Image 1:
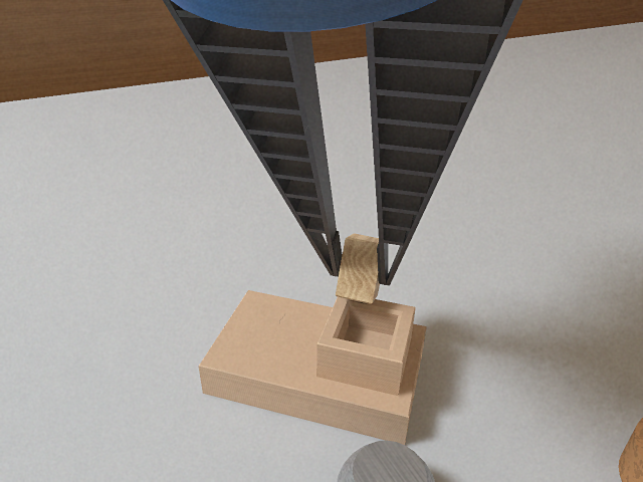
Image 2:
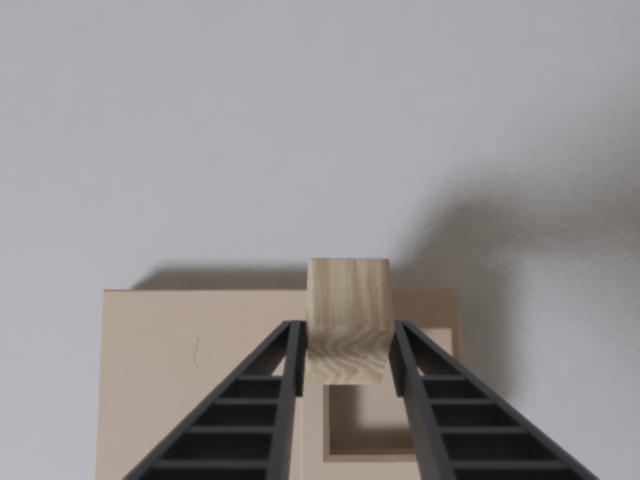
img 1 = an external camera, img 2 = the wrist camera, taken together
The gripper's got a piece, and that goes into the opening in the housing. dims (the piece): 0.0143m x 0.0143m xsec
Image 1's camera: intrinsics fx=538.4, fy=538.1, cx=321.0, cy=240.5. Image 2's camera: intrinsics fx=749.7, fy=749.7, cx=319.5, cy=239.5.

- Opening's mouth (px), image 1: (368, 324)
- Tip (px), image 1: (356, 296)
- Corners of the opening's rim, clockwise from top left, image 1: (349, 303), (398, 312), (389, 347), (336, 336)
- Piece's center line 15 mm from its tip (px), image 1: (363, 259)
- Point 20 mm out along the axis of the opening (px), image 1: (372, 281)
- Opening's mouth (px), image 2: (377, 405)
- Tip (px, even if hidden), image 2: (341, 352)
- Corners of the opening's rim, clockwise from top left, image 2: (329, 356), (424, 356), (427, 455), (329, 455)
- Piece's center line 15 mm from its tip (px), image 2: (347, 314)
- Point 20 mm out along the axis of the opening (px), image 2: (388, 412)
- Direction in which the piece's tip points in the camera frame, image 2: [-0.04, 0.57, 0.82]
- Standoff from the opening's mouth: 3 mm
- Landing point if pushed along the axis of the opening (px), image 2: (341, 352)
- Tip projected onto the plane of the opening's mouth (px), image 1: (356, 302)
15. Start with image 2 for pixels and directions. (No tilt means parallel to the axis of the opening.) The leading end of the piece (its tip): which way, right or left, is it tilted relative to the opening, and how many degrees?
Left, 2°
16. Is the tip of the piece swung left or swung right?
It's swung left.
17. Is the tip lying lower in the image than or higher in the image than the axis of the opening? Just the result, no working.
Higher
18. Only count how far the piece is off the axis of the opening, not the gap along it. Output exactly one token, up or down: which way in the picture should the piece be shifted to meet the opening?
down
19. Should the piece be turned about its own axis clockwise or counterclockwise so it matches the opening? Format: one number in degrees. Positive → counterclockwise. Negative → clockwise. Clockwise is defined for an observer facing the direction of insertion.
0
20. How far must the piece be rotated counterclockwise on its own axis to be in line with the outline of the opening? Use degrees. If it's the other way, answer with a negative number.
0
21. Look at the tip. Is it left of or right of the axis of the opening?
Left
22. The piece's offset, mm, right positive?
-7 mm
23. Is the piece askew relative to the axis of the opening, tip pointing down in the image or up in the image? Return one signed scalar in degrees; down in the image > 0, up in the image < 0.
26
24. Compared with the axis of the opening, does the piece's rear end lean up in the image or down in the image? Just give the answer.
Up
